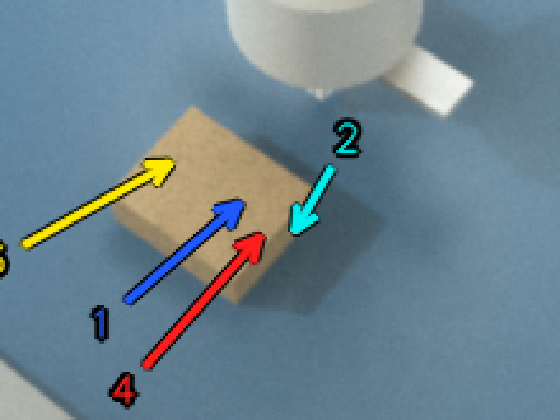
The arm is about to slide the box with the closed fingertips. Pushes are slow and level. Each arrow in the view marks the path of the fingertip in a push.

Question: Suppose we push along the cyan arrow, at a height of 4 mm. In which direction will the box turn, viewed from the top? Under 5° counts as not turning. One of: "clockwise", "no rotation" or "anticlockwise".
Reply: clockwise

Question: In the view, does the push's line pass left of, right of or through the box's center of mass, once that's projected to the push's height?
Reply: Right of it

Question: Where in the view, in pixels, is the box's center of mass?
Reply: [213, 204]

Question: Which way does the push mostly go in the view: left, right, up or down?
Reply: down

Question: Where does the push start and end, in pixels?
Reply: From [330, 169] to [295, 230]
